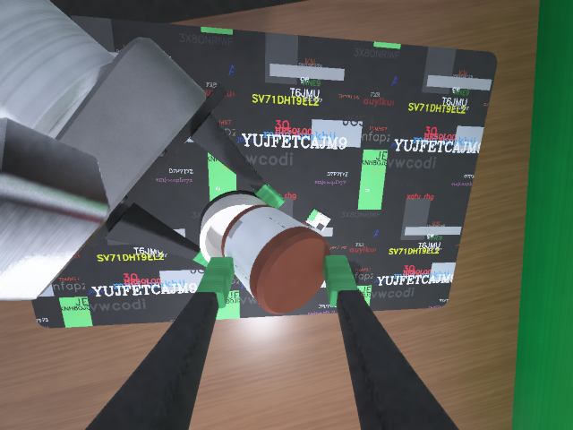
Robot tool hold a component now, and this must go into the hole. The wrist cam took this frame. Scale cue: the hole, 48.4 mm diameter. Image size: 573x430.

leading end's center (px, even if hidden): (254, 237)
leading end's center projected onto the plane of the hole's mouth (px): (248, 215)
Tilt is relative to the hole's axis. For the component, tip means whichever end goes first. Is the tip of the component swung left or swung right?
It's swung left.
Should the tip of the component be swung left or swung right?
It should be swung right.
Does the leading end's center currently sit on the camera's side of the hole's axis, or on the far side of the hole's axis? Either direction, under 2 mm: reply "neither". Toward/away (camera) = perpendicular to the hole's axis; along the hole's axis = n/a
camera's side
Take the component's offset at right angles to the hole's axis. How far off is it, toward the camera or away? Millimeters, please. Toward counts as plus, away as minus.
+18.7 mm
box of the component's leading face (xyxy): [223, 207, 281, 266]
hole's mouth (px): (242, 241)
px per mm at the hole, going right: 1.5
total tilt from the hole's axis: 21°
